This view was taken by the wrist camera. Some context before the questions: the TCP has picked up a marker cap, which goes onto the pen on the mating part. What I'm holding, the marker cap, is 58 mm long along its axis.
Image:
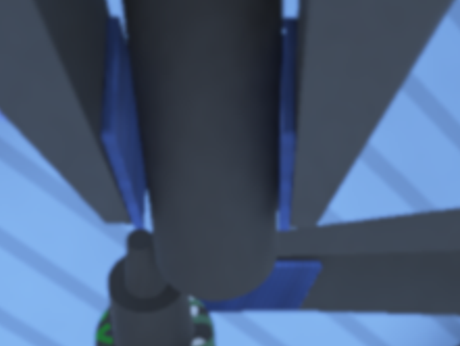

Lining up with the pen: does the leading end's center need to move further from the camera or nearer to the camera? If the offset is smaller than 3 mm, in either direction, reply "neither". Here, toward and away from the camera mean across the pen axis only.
further

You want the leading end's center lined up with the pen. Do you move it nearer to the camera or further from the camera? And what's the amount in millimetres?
3.6 mm further

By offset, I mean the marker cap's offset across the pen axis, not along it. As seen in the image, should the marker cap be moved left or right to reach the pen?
Left
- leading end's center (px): (216, 251)
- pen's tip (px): (139, 239)
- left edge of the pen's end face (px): (126, 240)
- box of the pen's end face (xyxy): [126, 228, 153, 250]
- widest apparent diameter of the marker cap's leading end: 122 px
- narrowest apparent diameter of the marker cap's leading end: 97 px
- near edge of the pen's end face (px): (140, 250)
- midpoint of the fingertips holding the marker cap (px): (212, 181)
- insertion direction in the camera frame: [0.02, 0.54, 0.84]
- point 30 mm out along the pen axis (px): (115, 78)
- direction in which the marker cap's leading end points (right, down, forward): [0.02, 0.54, 0.84]

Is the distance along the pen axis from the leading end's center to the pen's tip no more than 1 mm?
yes
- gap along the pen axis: 0.2 mm
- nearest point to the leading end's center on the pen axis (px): (139, 238)
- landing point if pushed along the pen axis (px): (216, 252)
